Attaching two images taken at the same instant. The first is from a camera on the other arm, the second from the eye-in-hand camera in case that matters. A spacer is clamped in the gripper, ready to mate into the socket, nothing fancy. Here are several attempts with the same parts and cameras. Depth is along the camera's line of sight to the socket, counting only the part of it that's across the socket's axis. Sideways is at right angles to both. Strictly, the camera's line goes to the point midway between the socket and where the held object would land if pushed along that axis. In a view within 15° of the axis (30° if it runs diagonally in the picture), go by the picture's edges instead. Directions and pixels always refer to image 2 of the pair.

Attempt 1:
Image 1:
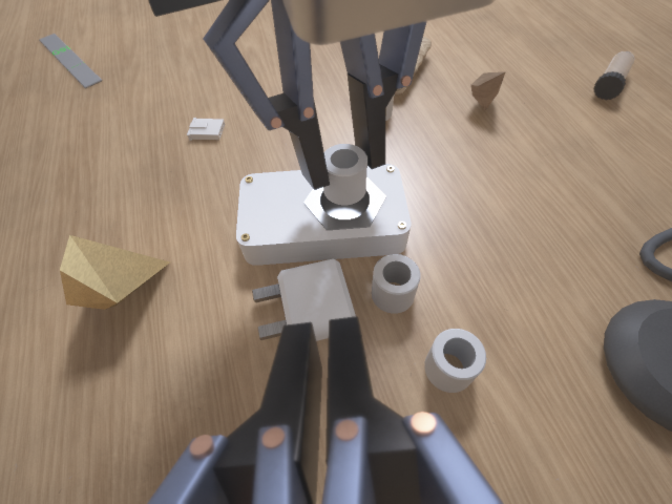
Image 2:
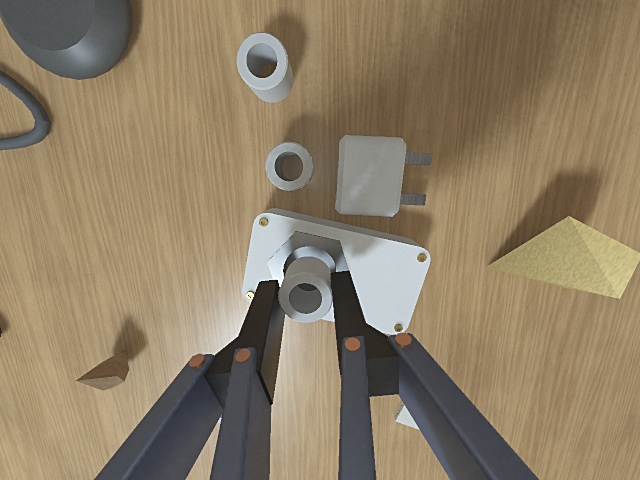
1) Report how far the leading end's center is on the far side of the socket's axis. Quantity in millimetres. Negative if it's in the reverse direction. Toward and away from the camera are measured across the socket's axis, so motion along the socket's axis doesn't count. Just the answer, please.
0

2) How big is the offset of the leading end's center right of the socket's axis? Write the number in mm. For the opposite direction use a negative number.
0

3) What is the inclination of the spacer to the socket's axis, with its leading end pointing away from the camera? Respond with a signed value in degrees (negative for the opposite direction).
0

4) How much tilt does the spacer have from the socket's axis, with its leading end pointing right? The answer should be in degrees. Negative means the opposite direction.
0
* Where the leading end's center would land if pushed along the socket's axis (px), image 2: [309, 272]
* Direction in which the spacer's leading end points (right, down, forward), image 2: [0.04, -0.22, 0.97]
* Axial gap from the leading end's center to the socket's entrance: 9 mm

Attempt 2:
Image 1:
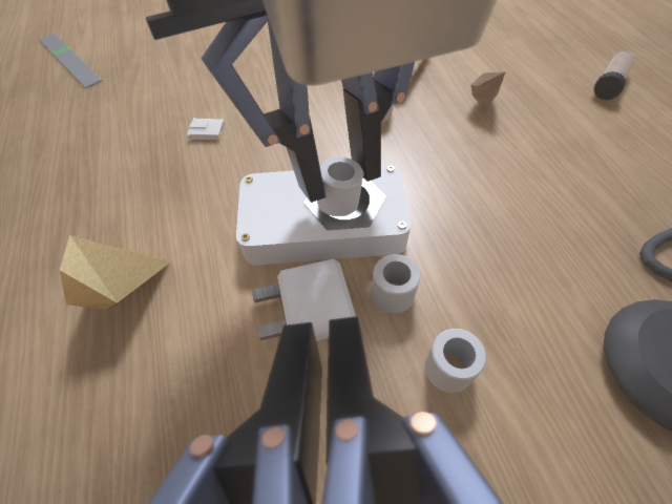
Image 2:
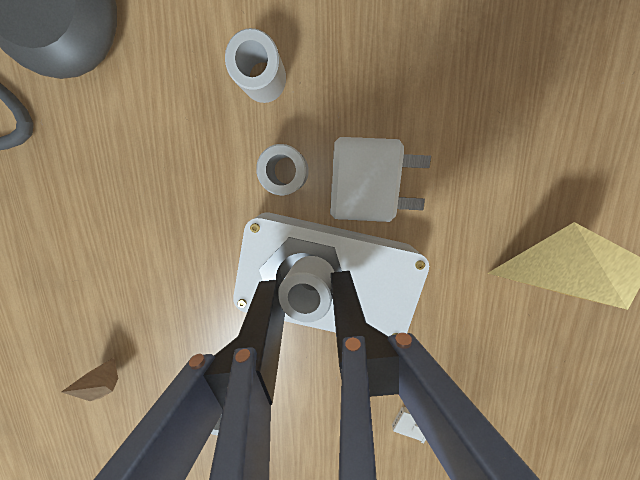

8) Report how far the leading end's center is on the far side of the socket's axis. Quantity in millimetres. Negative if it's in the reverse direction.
-3

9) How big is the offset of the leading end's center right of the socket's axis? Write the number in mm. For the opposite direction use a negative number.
5

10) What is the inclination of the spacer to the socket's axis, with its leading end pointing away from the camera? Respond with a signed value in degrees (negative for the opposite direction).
-2

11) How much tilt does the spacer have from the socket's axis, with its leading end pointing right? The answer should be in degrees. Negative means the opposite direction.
7
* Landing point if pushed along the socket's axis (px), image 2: [312, 276]
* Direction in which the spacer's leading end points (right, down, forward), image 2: [0.16, -0.24, 0.96]
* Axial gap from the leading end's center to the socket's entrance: 3 mm

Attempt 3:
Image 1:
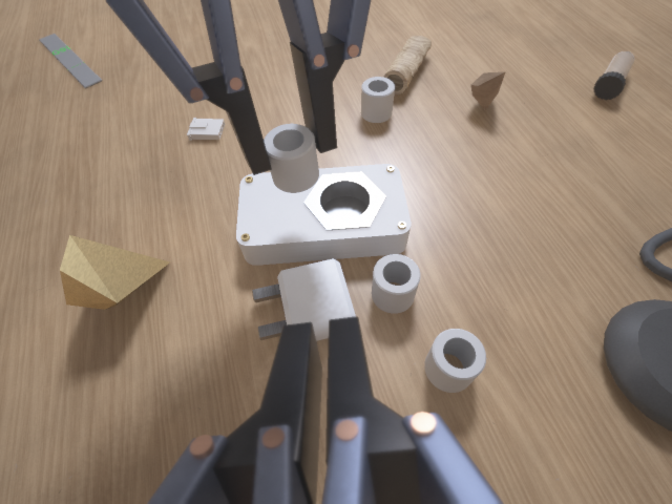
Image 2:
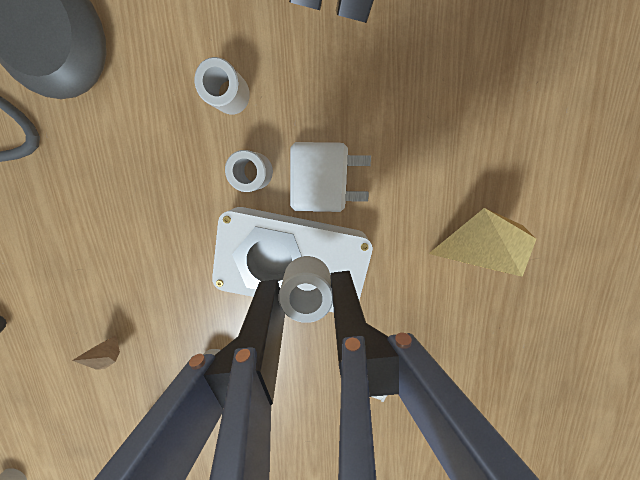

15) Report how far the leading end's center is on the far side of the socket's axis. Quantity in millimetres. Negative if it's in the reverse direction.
-12

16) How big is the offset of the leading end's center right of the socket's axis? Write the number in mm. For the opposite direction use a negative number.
24

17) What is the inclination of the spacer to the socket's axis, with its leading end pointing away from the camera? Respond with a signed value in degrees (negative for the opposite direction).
1

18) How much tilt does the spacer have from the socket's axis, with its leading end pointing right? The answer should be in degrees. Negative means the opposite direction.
-2
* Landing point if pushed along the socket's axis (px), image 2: [310, 258]
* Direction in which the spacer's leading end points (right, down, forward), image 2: [0.00, -0.24, 0.97]
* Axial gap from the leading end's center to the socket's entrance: 30 mm

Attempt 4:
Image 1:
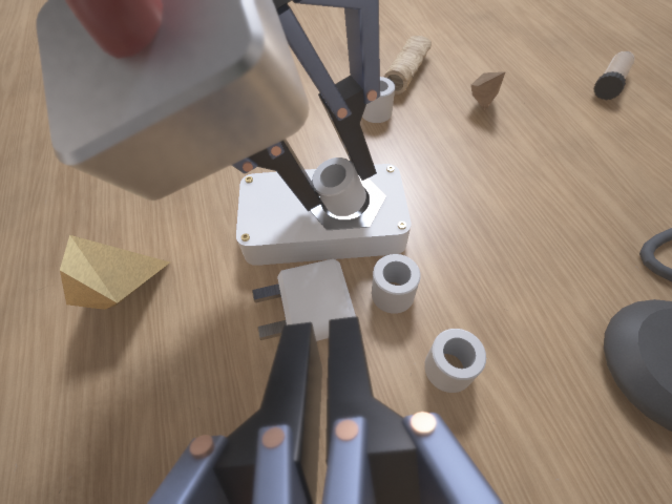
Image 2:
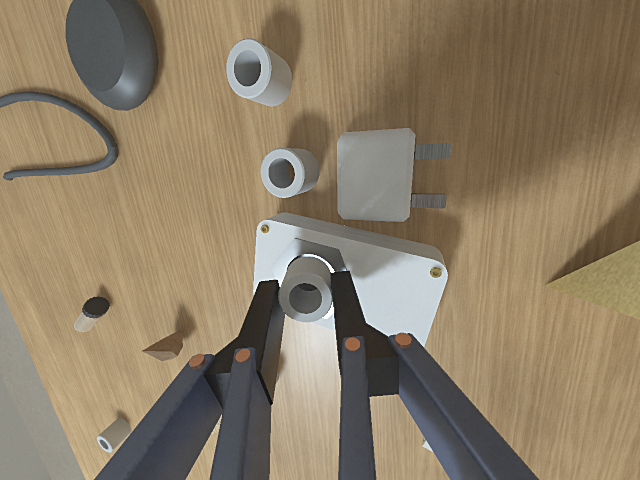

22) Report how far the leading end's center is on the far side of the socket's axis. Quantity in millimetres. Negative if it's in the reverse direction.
-2

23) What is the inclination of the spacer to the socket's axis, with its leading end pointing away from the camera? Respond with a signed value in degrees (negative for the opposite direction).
14

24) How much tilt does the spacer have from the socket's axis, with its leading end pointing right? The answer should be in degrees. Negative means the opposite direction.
-12
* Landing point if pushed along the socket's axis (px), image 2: [311, 275]
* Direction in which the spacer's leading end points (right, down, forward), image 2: [0.04, -0.22, 0.97]
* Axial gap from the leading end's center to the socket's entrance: 4 mm

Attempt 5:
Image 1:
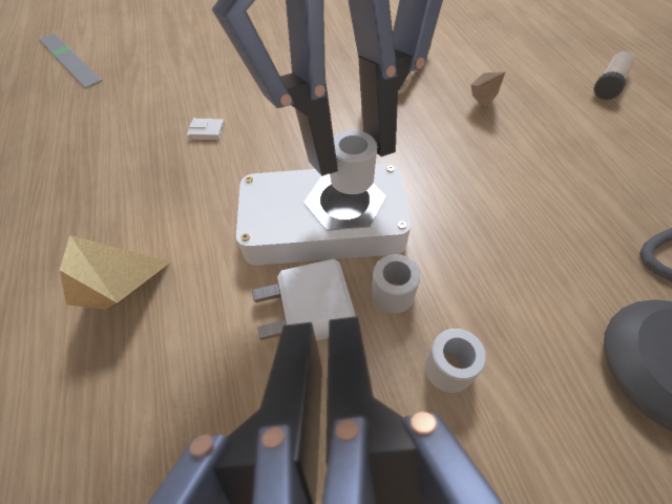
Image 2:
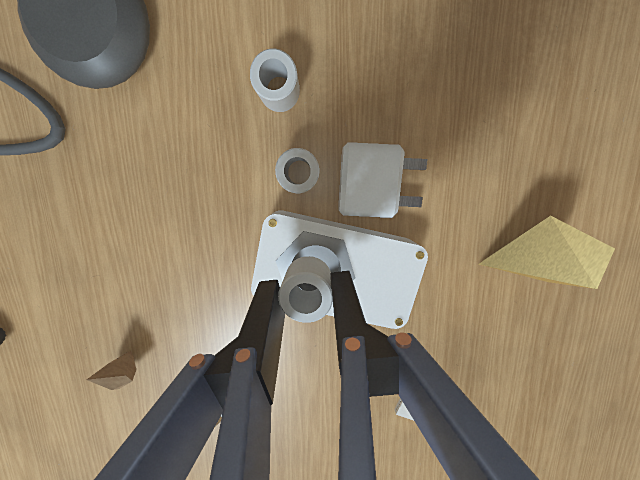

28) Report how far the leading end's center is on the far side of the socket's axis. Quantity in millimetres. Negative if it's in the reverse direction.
-1

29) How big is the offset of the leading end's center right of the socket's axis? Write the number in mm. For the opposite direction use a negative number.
-4

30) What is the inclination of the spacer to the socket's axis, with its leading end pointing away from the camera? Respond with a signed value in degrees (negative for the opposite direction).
-2

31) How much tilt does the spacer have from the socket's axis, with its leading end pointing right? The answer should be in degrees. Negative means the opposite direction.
2
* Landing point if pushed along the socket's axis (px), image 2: [309, 267]
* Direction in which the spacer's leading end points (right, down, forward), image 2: [0.04, -0.22, 0.97]
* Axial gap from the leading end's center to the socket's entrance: 18 mm
